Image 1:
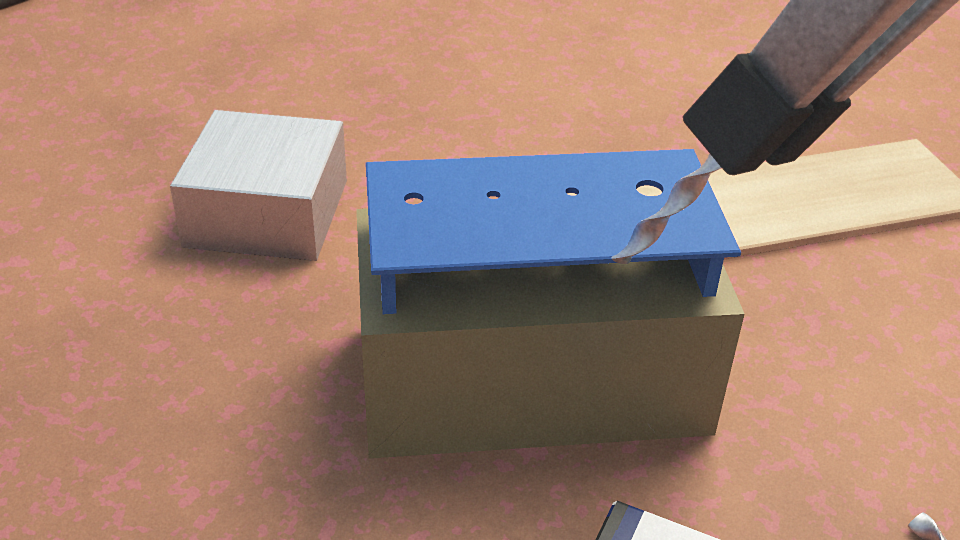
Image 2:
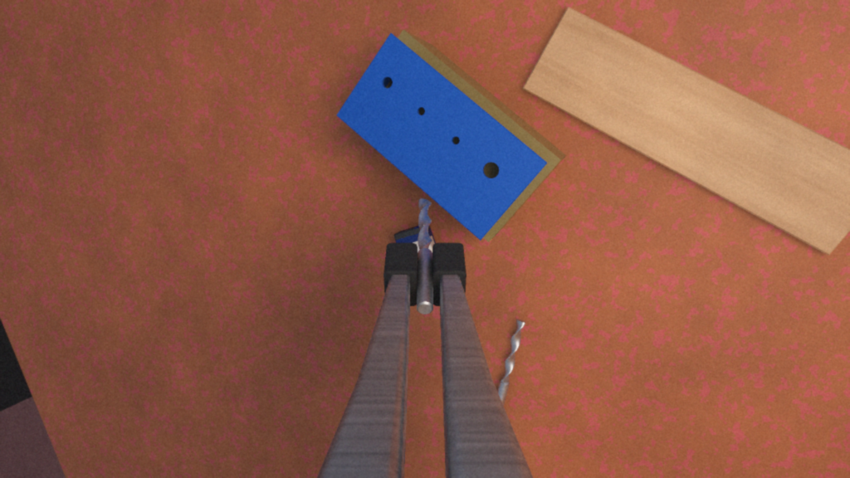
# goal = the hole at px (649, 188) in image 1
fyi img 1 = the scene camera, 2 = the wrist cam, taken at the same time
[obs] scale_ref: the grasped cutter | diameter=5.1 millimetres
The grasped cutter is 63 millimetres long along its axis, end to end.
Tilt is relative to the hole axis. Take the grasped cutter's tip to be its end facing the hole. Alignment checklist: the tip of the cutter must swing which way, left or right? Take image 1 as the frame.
right
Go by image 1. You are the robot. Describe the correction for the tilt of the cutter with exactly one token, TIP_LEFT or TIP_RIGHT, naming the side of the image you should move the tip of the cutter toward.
TIP_RIGHT
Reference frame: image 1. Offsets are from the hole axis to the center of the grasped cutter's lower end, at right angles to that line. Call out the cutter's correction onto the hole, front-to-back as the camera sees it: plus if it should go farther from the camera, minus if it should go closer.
+28.8 mm
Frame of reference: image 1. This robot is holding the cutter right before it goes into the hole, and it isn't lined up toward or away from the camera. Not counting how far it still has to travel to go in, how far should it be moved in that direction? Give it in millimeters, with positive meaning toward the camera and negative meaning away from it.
-28.8 mm
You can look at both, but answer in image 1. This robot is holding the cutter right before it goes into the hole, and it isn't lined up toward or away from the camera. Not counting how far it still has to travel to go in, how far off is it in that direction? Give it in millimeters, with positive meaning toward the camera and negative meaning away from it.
+28.8 mm
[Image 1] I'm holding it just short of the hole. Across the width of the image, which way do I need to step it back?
To the right.
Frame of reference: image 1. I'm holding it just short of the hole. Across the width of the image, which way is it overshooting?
To the left.
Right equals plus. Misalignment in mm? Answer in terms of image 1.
-3.9 mm
